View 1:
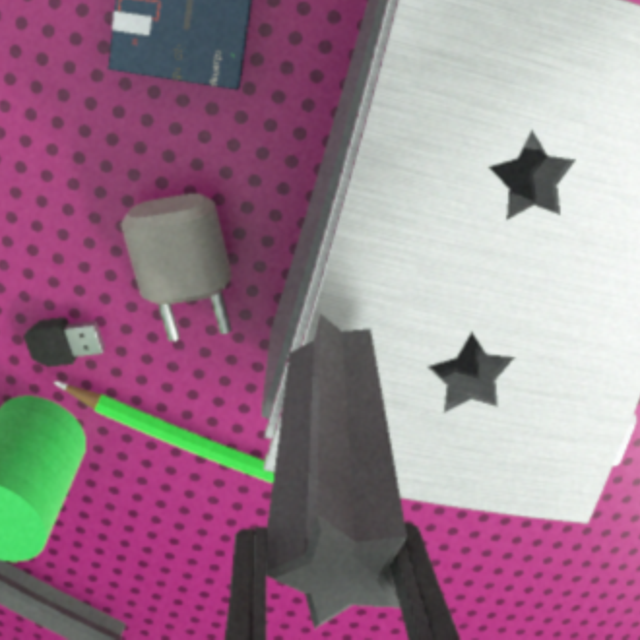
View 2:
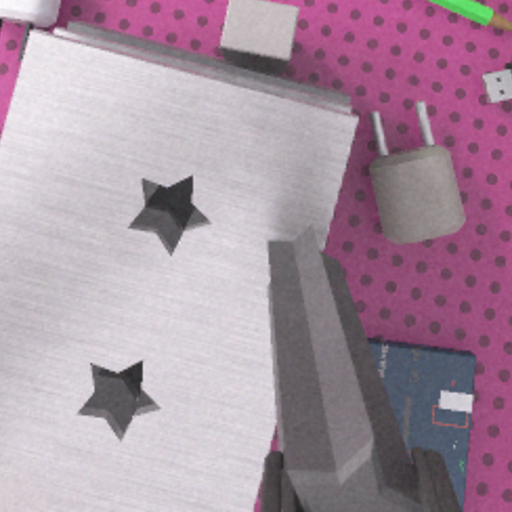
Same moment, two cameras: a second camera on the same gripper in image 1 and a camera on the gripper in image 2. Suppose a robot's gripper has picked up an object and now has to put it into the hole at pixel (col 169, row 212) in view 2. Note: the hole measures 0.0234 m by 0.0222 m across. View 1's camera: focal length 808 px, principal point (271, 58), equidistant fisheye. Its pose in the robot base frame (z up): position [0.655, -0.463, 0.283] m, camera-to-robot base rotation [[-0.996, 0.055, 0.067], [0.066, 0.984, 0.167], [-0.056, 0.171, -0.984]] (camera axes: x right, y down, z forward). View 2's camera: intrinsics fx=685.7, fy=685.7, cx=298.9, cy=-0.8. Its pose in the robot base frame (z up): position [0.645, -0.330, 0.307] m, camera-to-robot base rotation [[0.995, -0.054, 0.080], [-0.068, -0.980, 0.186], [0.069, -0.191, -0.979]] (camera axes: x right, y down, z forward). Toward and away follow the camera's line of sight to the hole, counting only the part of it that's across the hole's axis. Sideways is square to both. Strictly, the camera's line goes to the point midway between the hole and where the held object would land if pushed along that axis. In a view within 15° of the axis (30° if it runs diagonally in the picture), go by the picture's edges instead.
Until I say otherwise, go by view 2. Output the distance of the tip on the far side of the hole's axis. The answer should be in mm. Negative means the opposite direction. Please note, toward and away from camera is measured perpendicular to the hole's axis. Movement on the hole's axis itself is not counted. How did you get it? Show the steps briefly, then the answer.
View 2: tip at (299, 260), hole at (169, 212)
View 1: tip at (333, 351), hole at (471, 375)
Let g be the gap along the axis, d the offset away from view 2's camera, and s the offset to the right in view 2
s ≈ 37.2 mm
In view 2 it looks -5.2 mm out along the axis: 0.32 g + 0.91 d - 0.27 s = -5.2
In view 1 it looks -22.0 mm out along the axis: 0.44 g - 0.64 d - 0.64 s = -22.0
Solving: g = 7.8 mm, d = 2.6 mm
Final answer: 2.6

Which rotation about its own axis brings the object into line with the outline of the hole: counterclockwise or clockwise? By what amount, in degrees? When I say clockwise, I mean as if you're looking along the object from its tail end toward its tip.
15 degrees clockwise

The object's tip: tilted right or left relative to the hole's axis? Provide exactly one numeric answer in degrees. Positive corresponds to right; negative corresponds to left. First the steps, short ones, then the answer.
Tip at (299, 260)
50 mm back along its center line: (318, 357)
If it were straight, that would be at (304, 357)
The difference has a component of 14.0 px right
At about 5.19 px/mm, that's 14.0 / 5.19 = 2.7 mm
Its tail end leans asin(2.7 / 50) = 3° that way, so its tip points left
Final answer: -3

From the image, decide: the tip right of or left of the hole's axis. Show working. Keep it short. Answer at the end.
Tip at (299, 260), hole at (169, 212)
Gap along the axis ≈ 7.7 mm
Pushed straight in, it lands at (298, 250)
Its miss has a component of 135.0 px right
Scale that way ≈ 3.63 px/mm
Offset = 135.0 / 3.63 = 37.2 mm
Final answer: right
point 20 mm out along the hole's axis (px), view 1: (490, 406)
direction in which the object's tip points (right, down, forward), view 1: [0.06, 0.01, 1.00]
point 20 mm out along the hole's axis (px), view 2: (155, 236)
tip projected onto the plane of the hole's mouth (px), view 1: (331, 341)
